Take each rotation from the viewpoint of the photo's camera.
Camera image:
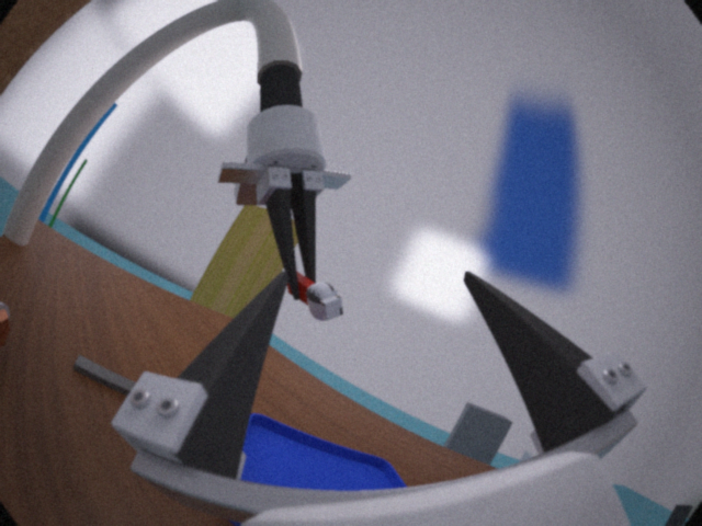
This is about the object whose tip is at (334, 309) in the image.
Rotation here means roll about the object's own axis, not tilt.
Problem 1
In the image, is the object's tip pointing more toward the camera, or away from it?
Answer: toward
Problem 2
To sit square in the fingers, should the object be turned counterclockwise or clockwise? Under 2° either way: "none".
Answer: clockwise
